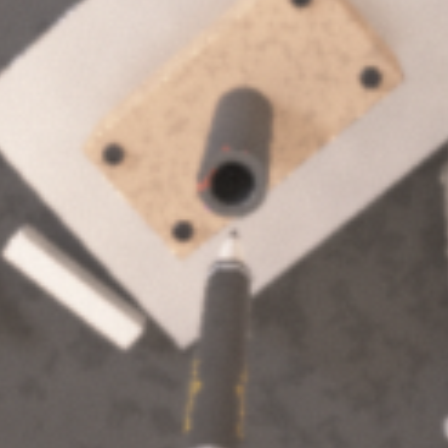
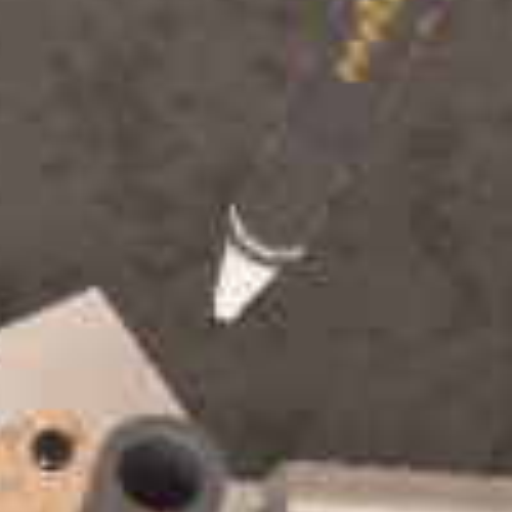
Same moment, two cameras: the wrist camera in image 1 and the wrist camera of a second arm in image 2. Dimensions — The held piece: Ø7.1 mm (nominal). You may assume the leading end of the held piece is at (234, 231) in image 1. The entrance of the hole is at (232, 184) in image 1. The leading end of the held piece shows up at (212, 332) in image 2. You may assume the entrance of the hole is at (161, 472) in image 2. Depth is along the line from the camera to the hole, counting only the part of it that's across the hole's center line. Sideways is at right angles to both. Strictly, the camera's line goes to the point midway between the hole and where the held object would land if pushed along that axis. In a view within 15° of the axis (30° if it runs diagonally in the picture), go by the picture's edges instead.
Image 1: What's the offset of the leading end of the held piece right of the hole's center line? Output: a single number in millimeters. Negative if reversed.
1.6

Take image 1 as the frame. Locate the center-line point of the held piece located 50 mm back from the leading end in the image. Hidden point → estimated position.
(216, 399)

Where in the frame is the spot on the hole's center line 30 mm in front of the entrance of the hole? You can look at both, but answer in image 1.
(222, 243)

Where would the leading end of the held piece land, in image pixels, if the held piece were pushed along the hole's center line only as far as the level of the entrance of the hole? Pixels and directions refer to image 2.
(165, 459)

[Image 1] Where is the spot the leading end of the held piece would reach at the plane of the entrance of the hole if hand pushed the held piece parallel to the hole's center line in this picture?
(240, 185)

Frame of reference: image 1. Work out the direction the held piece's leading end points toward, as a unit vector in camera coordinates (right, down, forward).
[0.03, -0.28, 0.96]

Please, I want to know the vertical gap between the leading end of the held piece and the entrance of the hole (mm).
24.0 mm

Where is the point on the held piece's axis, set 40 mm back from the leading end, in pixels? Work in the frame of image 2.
(353, 73)

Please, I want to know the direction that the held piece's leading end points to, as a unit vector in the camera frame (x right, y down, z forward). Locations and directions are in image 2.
[-0.15, 0.56, 0.81]

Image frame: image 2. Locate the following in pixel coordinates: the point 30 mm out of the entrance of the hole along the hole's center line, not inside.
(220, 311)

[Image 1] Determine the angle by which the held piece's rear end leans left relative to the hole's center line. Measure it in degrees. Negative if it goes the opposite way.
-1

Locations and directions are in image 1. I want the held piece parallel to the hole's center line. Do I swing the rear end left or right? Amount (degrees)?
left, 1 degree

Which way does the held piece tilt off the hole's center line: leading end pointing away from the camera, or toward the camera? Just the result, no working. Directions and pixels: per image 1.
toward

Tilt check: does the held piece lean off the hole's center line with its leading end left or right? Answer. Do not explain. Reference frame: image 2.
left

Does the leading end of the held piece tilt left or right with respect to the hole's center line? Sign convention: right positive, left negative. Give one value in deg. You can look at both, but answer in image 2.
-5
